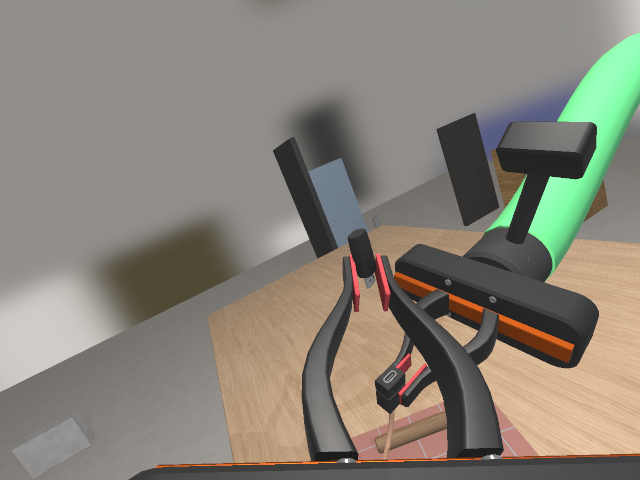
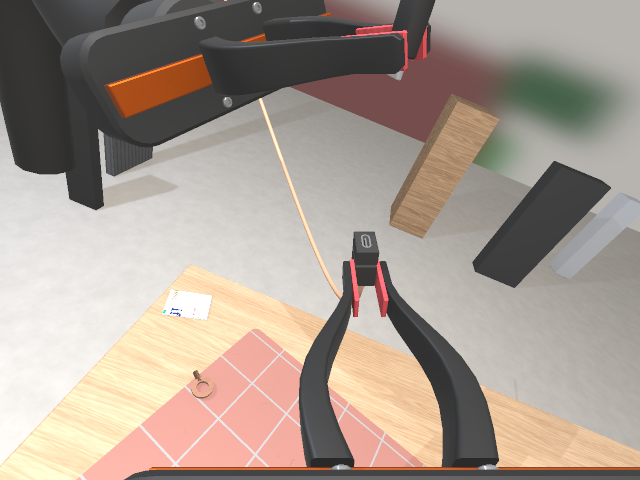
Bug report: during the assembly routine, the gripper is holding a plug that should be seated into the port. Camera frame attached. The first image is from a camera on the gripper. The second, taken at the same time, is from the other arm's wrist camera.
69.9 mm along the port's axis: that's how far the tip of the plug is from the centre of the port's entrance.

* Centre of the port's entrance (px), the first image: (389, 376)
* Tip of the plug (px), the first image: (371, 284)
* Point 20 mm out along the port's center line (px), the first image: (388, 353)
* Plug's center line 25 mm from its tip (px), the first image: (358, 239)
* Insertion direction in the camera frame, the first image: [0.15, 0.87, 0.47]
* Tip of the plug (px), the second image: (393, 77)
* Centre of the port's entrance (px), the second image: (366, 241)
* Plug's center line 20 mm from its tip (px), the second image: (414, 8)
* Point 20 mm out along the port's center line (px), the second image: (370, 205)
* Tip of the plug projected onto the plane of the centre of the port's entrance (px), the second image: (372, 235)
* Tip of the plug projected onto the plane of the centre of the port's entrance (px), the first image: (379, 377)

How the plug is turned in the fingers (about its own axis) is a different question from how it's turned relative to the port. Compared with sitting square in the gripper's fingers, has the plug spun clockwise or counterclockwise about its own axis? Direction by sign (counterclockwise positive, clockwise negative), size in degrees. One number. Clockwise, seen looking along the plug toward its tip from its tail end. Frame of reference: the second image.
-32

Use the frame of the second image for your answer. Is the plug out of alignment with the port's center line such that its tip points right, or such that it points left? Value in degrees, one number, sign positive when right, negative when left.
-12

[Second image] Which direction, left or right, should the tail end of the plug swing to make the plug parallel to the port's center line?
Left

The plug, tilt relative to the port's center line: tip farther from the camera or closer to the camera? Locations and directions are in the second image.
Closer

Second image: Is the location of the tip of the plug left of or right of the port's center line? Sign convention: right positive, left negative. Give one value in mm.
+3

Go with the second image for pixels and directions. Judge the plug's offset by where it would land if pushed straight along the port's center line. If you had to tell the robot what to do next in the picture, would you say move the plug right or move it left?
I'd say move it left.

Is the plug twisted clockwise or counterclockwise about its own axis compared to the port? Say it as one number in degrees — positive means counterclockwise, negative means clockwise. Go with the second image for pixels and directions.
+19

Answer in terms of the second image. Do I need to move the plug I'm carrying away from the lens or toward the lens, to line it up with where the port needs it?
I need to move it toward the lens.

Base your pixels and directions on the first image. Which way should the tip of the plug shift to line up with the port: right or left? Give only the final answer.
Right

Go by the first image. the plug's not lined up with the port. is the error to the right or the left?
to the left
